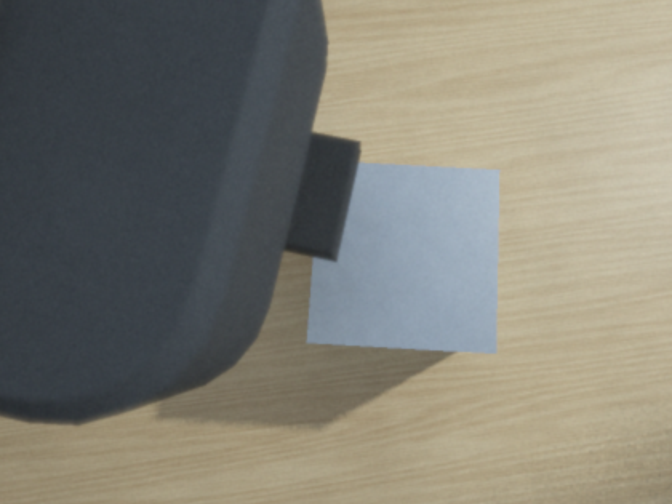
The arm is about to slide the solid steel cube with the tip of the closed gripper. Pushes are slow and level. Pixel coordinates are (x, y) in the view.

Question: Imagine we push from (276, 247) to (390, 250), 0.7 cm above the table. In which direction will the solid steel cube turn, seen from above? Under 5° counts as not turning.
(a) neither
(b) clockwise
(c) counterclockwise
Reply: b
